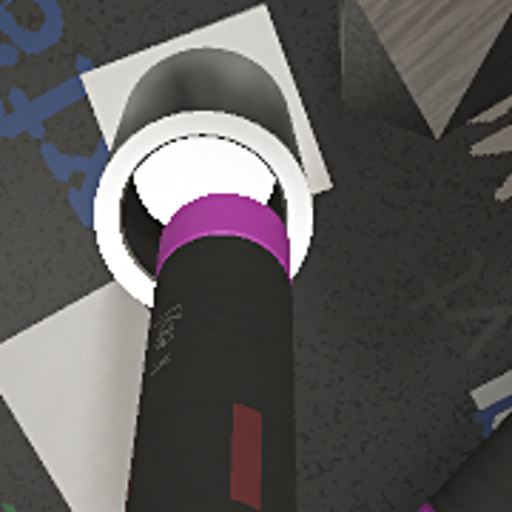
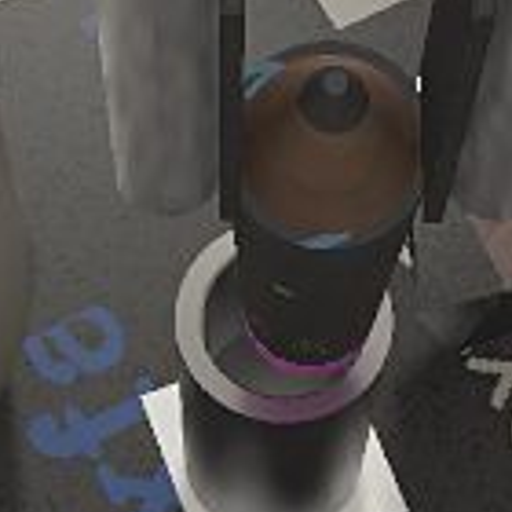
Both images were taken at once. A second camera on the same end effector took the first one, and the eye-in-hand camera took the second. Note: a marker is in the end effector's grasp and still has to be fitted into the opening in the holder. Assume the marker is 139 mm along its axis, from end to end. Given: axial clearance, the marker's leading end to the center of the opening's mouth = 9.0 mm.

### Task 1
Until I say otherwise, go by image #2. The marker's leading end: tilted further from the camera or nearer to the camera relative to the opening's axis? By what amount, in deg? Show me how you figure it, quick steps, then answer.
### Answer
Leading end at (309, 311)
50 mm back along its center line: (315, 258)
If it were straight, that would be at (325, 166)
The difference has a component of 88.1 px nearer to the camera
At about 7.77 px/mm, that's 88.1 / 7.77 = 11.3 mm
Its rear end leans asin(11.3 / 50) = 13° that way, so its leading end points further from the camera
=> 13 degrees further
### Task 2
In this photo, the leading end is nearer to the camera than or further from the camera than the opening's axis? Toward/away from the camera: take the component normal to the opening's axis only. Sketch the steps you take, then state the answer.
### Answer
Image #2: leading end at (309, 311), opening at (283, 318)
Image #1: leading end at (225, 247), opening at (202, 217)
Let g be the gap along the axis, d the offset away from image #2's camera, and s the offset to the right in image #2
s ≈ 3.5 mm
In image #2 it looks 1.3 mm out along the axis: 0.34 g + 0.94 d - 0.02 s = 1.3
In image #1 it looks 4.2 mm out along the axis: 0.23 g - 0.97 d + 0.07 s = 4.2
Solving: g = 9.2 mm, d = -1.9 mm
=> Nearer
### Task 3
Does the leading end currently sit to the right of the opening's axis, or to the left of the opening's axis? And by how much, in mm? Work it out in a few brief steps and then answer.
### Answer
Leading end at (309, 311), opening at (283, 318)
Gap along the axis ≈ 9.0 mm
Pushed straight in, it lands at (306, 332)
Its miss has a component of 24.0 px to the right
Scale that way ≈ 6.85 px/mm
Offset = 24.0 / 6.85 = 3.5 mm
=> 3.5 mm right
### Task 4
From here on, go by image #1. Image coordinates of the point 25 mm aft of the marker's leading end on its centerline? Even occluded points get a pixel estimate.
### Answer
(220, 336)
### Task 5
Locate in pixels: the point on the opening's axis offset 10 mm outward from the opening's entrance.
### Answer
(201, 233)
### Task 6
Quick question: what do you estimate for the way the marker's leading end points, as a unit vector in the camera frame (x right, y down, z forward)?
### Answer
[0.18, -0.43, 0.89]
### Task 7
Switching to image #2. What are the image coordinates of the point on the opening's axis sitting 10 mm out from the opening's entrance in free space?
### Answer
(285, 294)
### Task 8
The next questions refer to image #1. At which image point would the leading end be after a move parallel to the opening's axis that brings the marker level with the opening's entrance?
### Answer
(224, 232)
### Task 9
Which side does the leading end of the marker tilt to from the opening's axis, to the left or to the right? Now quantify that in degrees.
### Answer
1 degree right
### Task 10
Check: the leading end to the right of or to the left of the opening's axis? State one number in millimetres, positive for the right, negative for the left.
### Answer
3.4
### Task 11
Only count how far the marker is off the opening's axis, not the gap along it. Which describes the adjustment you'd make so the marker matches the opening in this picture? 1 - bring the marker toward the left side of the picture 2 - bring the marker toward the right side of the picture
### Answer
1
